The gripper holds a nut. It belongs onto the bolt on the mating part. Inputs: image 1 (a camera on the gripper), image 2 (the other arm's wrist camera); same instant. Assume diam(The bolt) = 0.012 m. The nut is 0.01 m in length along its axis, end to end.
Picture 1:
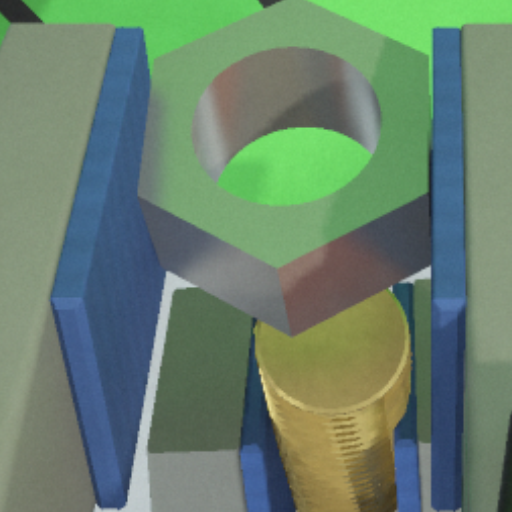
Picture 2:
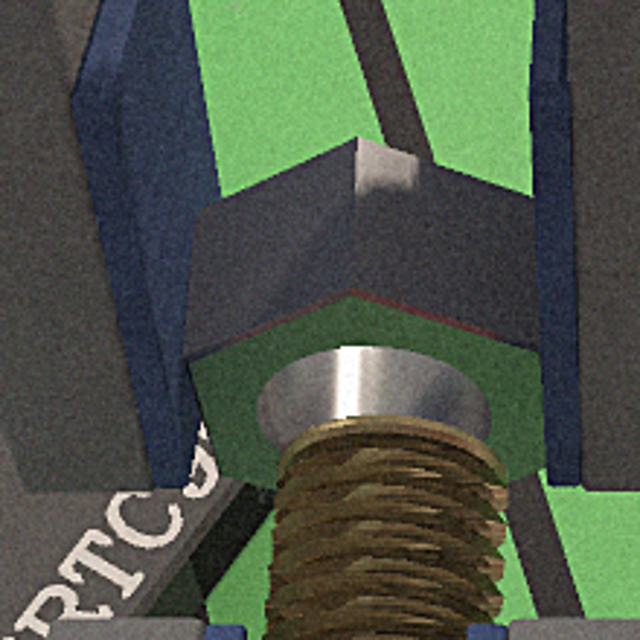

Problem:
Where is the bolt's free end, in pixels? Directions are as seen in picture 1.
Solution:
[332, 337]

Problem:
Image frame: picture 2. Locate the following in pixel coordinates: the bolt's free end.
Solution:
[394, 465]

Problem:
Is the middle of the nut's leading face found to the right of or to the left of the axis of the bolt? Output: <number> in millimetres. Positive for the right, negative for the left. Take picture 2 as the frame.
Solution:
-1.2

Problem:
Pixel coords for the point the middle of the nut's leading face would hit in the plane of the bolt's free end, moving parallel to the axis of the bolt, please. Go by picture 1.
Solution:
[305, 237]

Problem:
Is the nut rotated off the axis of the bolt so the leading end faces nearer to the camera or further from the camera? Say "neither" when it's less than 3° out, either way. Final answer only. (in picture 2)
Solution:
nearer

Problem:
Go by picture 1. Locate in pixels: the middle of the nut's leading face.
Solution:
[300, 201]

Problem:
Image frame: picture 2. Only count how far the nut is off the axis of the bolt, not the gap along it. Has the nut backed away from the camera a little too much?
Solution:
Yes

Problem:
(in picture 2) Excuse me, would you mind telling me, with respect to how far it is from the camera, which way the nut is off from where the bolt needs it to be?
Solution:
Too far from the camera

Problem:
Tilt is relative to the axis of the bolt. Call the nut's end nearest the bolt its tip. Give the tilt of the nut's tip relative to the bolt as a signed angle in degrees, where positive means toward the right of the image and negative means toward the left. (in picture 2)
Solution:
+1.6°

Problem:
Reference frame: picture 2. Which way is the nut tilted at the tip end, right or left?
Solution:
Right

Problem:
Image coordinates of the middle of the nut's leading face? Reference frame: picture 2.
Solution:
[374, 417]

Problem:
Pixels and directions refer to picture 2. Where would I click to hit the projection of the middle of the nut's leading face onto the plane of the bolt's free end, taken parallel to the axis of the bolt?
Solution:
[366, 532]

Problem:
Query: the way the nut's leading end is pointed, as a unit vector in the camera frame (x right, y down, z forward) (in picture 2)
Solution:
[0.01, 0.89, -0.47]

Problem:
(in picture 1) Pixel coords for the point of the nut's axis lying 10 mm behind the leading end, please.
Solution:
[286, 125]

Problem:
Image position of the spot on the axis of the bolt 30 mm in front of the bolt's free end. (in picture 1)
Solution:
[314, 164]

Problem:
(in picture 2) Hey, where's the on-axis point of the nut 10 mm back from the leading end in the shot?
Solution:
[380, 272]

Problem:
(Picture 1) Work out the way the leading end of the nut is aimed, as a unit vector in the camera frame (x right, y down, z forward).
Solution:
[0.04, 0.58, 0.82]
